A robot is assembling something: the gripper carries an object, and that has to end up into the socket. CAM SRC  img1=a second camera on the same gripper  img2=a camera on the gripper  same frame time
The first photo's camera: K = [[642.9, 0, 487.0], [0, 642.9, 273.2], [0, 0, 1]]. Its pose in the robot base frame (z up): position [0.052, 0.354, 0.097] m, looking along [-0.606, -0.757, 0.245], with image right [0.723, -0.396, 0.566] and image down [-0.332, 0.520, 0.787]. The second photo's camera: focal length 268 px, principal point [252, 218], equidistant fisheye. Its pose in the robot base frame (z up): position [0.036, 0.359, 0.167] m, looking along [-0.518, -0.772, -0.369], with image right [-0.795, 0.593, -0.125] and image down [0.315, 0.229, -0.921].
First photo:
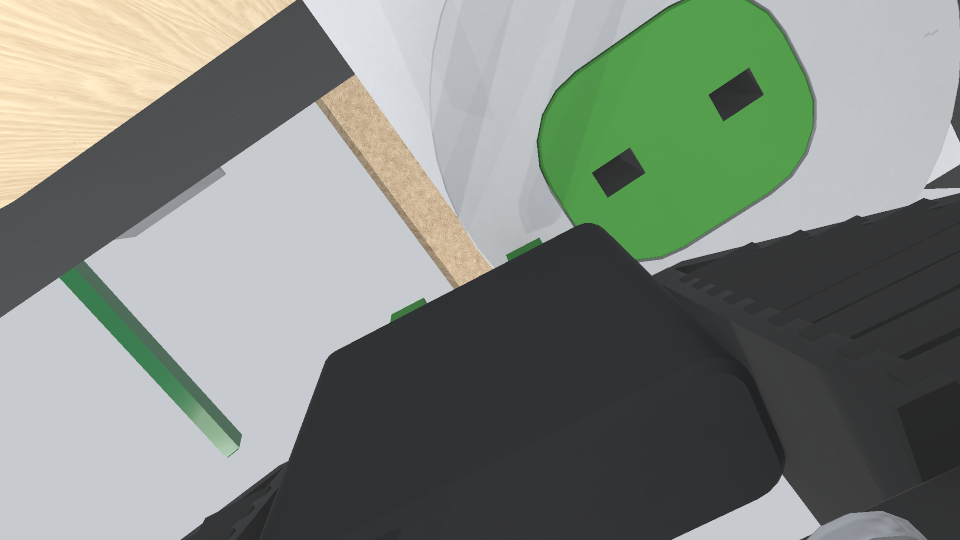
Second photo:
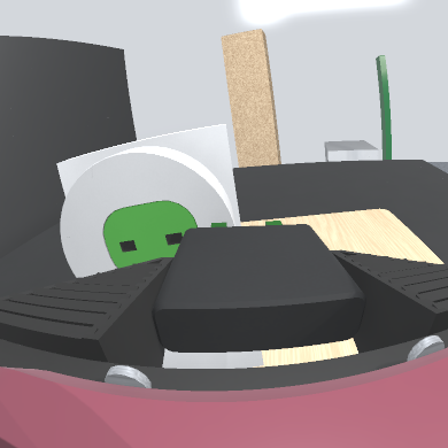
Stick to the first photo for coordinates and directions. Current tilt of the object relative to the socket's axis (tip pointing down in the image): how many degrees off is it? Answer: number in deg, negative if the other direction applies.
-1.2
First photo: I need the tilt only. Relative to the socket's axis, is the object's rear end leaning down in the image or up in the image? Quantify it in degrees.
down, 1.2°
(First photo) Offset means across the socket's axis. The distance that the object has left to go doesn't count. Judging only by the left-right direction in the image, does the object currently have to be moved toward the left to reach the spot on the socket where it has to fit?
No
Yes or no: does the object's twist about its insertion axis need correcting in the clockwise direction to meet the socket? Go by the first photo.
No
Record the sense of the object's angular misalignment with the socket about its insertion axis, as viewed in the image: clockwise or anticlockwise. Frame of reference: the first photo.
clockwise
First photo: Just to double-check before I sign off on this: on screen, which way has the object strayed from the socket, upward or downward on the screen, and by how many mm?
Downward, 25.0 mm
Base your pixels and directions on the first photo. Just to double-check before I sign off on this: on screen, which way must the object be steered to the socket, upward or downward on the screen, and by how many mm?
Upward, 25.0 mm
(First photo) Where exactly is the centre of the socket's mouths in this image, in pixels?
[676, 134]
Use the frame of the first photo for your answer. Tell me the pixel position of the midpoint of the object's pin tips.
[470, 285]
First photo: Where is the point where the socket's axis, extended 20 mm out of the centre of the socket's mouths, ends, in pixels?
[720, 146]
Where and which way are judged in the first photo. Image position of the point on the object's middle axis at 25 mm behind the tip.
[479, 346]
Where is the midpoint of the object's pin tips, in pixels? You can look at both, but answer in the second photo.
[246, 225]
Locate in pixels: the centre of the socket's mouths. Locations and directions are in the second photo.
[150, 242]
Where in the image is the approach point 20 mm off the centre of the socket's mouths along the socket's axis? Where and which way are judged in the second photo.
[139, 266]
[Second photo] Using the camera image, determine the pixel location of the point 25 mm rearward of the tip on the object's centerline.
[250, 251]
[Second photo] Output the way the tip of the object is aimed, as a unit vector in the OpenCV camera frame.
[-0.08, -0.31, 0.95]
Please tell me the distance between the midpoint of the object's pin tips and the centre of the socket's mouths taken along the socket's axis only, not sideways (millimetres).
2.1 mm
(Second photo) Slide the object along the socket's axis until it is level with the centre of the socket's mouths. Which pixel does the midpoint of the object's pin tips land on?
[245, 224]
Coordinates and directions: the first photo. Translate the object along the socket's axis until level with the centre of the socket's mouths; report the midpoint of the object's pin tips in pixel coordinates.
[470, 281]
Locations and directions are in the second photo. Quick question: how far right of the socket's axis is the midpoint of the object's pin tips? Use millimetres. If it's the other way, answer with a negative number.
38.9
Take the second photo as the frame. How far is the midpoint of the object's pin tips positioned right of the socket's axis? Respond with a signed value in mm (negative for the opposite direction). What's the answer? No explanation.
38.9
